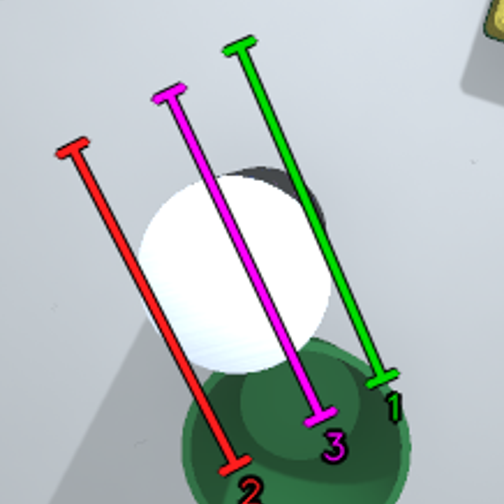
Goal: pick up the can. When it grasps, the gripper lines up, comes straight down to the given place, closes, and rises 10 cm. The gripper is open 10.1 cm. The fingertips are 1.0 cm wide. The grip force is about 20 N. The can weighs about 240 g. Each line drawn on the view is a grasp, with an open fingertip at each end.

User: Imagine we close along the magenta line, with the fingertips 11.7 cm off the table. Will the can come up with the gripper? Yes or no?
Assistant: Yes
